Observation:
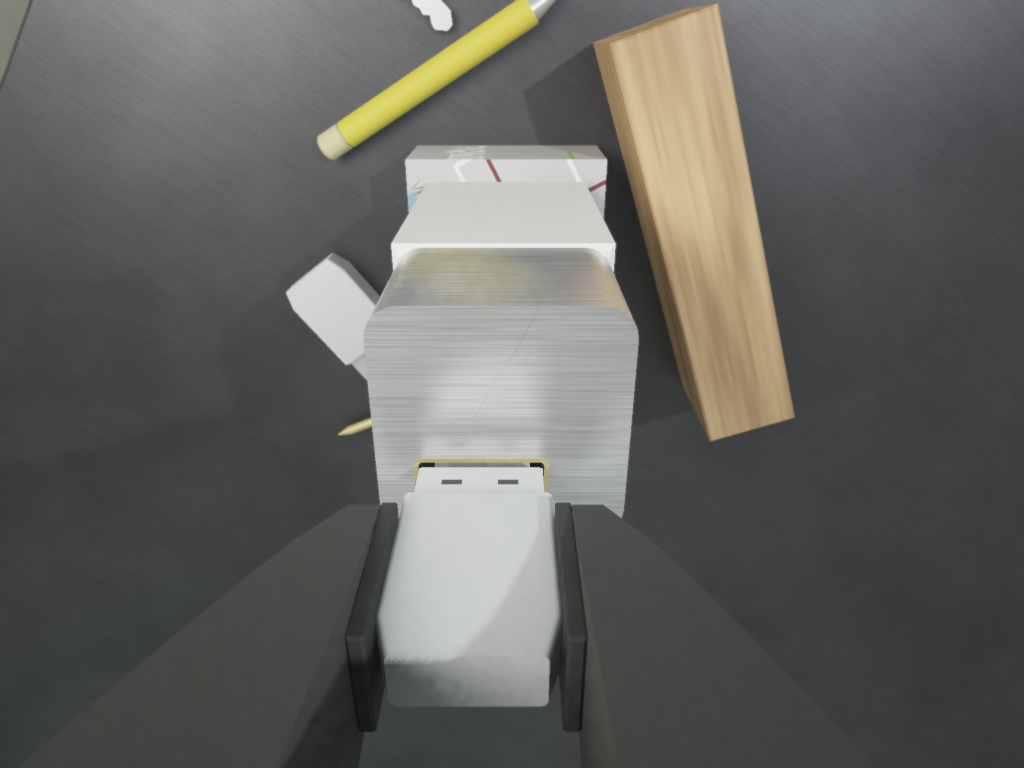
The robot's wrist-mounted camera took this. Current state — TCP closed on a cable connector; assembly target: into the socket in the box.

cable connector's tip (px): (481, 482)
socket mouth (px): (481, 479)
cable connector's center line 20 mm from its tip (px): (476, 557)
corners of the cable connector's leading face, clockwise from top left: (419, 466), (542, 466), (542, 497), (421, 497)
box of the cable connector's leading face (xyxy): [419, 466, 542, 497]
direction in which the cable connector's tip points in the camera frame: [0.00, -0.45, 0.89]
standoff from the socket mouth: 0.001 m
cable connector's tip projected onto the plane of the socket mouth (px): (481, 477)
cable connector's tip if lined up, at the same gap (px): (481, 483)
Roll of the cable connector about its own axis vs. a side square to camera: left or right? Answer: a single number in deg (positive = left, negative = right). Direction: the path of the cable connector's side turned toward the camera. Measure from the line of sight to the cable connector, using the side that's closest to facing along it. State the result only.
4
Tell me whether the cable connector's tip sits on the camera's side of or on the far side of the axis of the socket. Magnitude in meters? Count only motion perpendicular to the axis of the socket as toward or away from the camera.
0.000 m
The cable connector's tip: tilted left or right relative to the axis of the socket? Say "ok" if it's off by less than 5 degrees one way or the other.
ok
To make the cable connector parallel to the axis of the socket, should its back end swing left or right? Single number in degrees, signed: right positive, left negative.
0
